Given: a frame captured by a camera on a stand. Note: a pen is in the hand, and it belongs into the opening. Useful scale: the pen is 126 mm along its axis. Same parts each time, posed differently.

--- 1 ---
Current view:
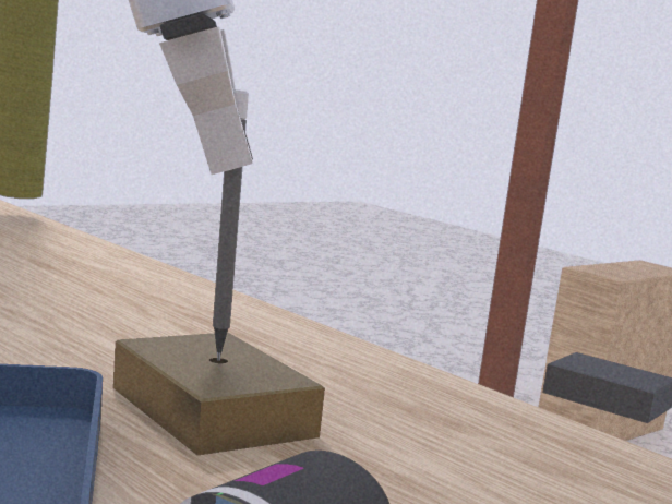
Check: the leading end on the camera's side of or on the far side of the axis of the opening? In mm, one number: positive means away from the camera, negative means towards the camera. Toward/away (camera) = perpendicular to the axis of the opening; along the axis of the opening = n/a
0.0

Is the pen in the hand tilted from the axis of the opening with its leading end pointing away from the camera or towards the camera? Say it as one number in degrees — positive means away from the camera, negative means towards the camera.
0

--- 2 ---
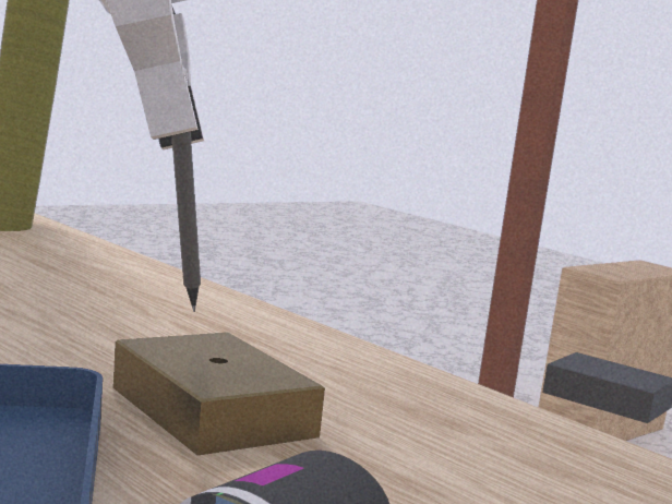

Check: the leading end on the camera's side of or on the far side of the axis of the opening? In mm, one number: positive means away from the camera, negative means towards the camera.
+22.7

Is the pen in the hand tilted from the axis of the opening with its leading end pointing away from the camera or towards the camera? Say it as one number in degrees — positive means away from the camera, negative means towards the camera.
+23

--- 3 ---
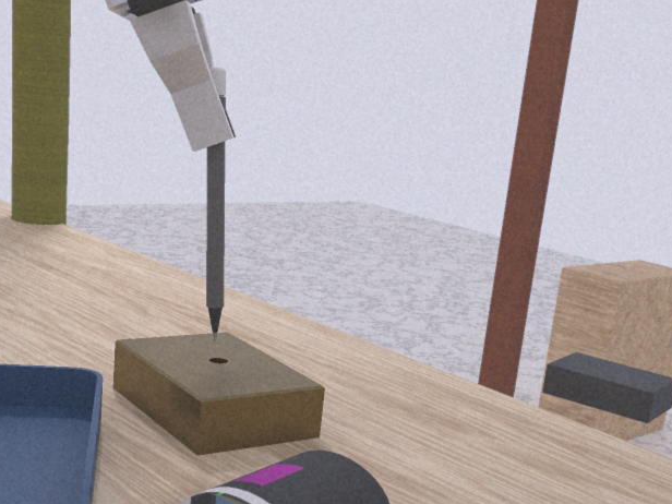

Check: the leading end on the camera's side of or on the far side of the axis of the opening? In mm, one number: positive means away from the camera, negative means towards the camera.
+2.8

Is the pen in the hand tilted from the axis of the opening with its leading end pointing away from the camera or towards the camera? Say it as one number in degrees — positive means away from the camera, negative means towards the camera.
-3

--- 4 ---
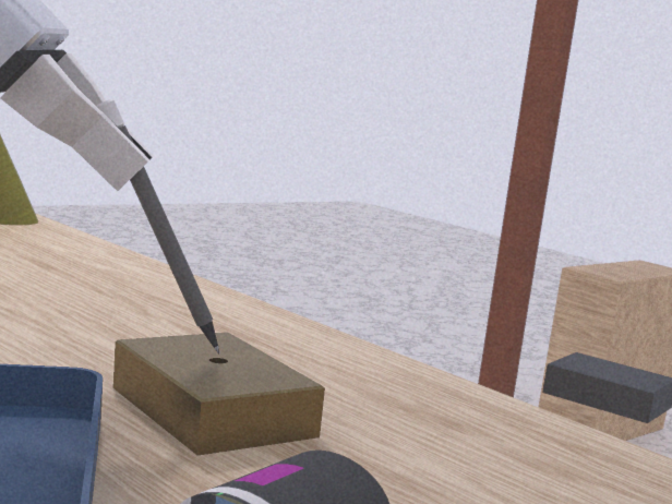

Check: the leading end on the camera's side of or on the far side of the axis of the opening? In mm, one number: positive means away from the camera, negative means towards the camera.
0.0

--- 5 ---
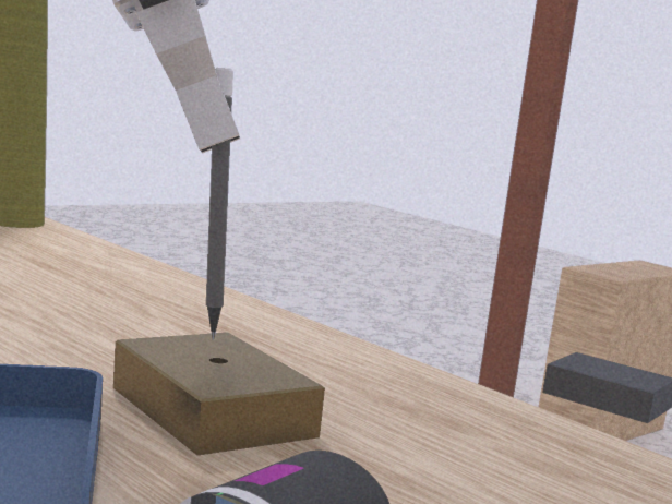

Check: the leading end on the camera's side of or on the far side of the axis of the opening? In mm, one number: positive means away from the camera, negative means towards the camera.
+4.2

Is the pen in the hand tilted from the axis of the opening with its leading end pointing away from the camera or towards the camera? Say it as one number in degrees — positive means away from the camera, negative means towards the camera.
0

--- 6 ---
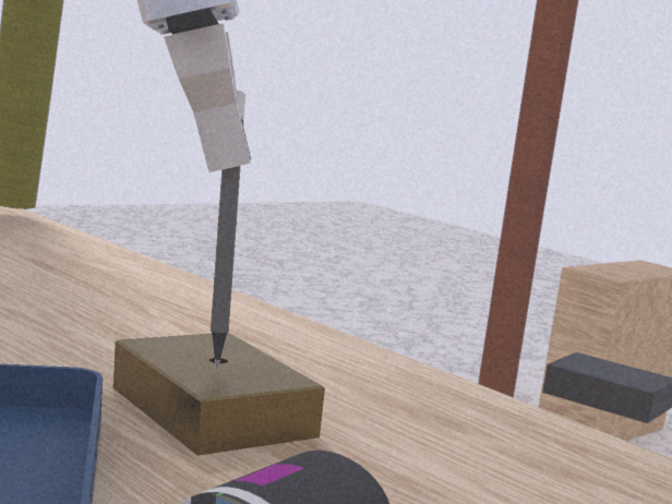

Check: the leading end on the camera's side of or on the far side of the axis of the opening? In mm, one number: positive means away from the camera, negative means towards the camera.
-21.7

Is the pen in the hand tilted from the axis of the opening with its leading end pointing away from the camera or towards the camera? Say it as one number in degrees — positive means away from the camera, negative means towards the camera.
-14

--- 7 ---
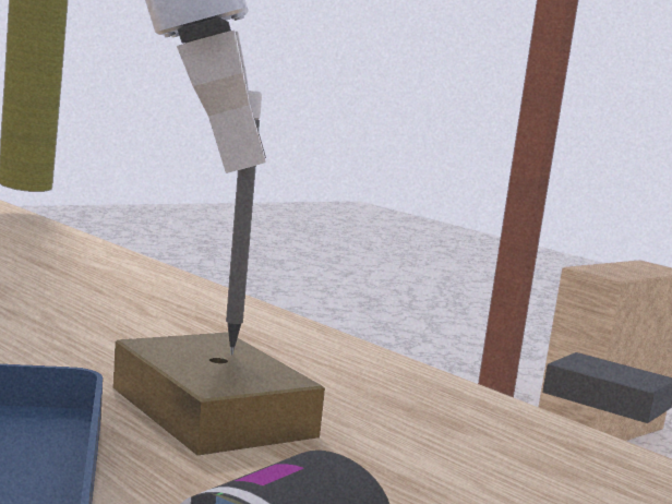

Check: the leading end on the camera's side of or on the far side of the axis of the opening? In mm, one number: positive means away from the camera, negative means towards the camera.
+10.6

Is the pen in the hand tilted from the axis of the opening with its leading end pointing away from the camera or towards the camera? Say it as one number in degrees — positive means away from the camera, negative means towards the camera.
-1

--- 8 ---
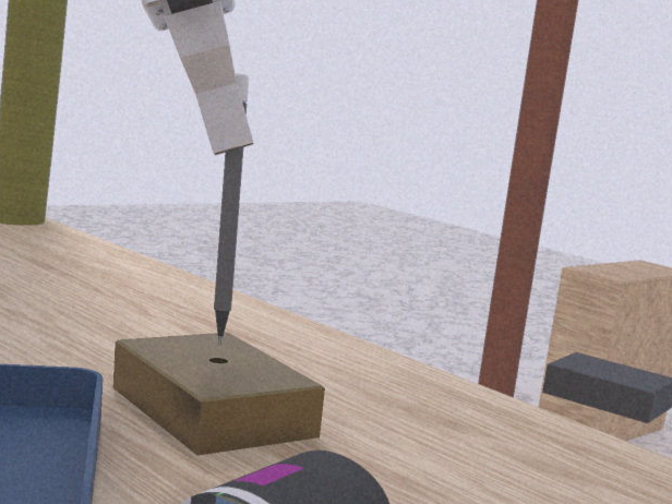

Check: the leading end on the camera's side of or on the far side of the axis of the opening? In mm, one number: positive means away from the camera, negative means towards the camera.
0.0

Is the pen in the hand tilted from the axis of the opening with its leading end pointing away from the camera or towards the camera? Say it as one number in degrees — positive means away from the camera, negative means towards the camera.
-9
